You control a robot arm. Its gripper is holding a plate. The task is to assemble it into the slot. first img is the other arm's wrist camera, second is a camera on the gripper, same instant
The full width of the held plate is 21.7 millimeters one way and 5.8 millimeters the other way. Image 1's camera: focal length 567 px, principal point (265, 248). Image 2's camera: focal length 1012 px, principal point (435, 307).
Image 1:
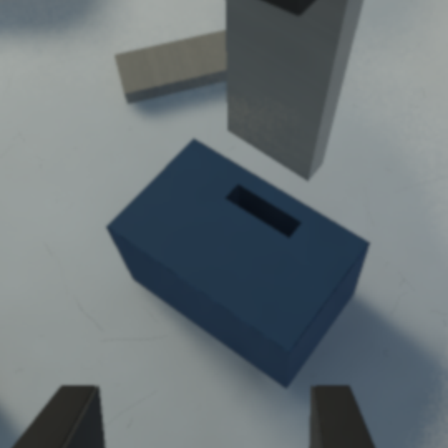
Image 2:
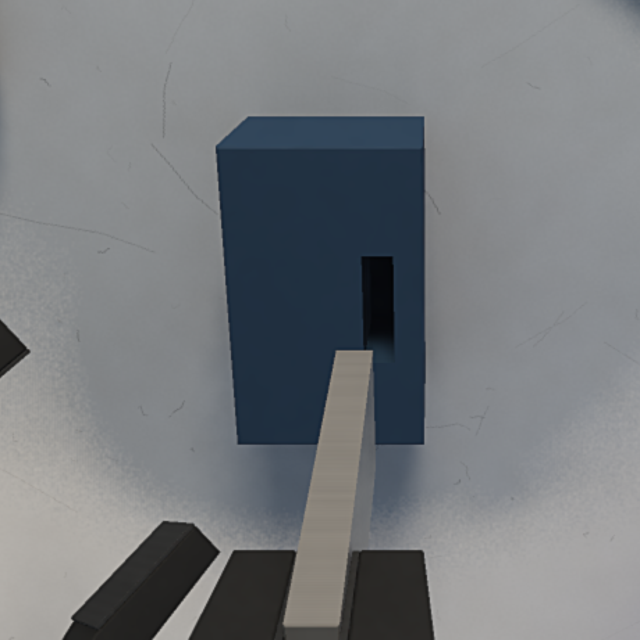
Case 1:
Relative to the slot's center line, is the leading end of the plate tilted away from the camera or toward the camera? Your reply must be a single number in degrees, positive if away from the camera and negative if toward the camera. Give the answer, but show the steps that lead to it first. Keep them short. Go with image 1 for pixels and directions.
If it were straight, the plate would be seen about 38° from end-on
It's seen about 36° from end-on
Its rear end leans 38 - 36 = 2° toward the camera, so its leading end points away from the camera
Final answer: 2

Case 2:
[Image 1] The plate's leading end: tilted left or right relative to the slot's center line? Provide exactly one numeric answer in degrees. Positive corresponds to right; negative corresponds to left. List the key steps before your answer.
Leading end at (274, 147)
30 mm back along its center line: (285, 44)
If it were straight, that would be at (275, 38)
The difference has a component of 10.7 px right
At about 5.8 px/mm, that's 10.7 / 5.8 = 1.8 mm
Its rear end leans asin(1.8 / 30) = 3° that way, so its leading end points left
Final answer: -3

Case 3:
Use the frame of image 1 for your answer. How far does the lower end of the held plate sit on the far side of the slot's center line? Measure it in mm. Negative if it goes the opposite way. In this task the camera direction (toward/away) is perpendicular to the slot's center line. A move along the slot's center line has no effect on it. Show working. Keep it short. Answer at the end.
Image 1: leading end at (274, 147), slot at (262, 210)
Image 2: leading end at (356, 409), slot at (378, 310)
Let g be the gap along the axis, d the offset away from image 1's camera, and s the offset to the right in image 1
s ≈ 3.0 mm
In image 1 it looks 13.6 mm out along the axis: 0.53 g + 0.85 d - 0.02 s = 13.6
In image 2 it looks 16.5 mm out along the axis: 0.34 g - 0.67 d + 0.65 s = 16.5
Solving: g = 33.4 mm, d = -4.8 mm
Final answer: -4.8

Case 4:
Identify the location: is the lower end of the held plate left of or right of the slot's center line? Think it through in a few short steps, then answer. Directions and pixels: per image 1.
Leading end at (274, 147), slot at (262, 210)
Gap along the axis ≈ 33.3 mm
Pushed straight in, it lands at (274, 224)
Its miss has a component of 11.1 px right
Scale that way ≈ 3.66 px/mm
Offset = 11.1 / 3.66 = 3.0 mm
Final answer: Right

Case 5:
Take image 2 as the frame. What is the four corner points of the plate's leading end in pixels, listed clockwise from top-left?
(336, 349), (372, 349), (375, 465), (341, 465)

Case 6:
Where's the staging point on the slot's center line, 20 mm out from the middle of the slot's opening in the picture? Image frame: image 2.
(372, 349)

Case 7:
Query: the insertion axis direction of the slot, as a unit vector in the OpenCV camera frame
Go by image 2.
[0.00, -0.34, 0.94]

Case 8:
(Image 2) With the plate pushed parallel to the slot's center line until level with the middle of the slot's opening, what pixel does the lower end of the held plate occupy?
(369, 335)
